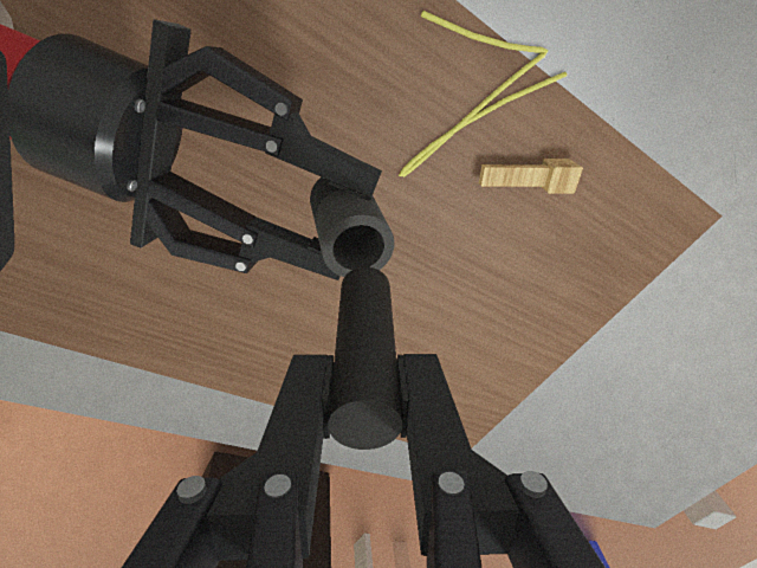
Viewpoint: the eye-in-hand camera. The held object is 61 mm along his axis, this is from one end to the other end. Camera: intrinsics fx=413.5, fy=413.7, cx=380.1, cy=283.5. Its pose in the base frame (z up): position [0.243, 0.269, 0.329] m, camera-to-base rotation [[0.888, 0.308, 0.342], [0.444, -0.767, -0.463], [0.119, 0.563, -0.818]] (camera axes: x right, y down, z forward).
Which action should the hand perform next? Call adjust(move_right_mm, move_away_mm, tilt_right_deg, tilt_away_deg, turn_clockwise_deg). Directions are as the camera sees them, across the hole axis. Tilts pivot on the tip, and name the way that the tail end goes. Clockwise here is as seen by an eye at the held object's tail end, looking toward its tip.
adjust(2.8, 0.8, 10, 8, 0)

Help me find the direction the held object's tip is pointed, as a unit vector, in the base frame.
[0.10, 0.00, -1.00]

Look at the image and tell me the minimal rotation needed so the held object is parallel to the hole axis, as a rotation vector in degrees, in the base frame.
[-1, 13, 0]

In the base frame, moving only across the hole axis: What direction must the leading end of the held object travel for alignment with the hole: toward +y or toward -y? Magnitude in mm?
1 mm +y

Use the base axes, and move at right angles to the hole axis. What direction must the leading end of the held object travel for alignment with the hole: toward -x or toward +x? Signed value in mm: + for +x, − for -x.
+3
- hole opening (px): [358, 248]
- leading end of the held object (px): [365, 287]
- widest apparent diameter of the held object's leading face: 49 px
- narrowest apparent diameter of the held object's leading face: 41 px
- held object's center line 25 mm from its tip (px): [365, 331]
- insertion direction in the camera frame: [-0.23, -0.58, 0.78]
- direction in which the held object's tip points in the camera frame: [-0.03, -0.53, 0.84]
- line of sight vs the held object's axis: 33°
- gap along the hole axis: 27 mm
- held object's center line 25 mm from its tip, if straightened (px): [381, 334]
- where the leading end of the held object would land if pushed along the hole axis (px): [352, 249]
